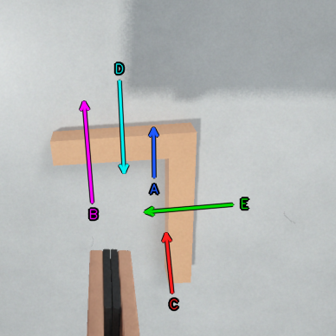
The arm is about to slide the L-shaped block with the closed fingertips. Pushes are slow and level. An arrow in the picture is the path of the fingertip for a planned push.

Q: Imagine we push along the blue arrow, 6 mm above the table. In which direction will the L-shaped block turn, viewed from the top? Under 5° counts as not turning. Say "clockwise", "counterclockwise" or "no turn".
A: no turn
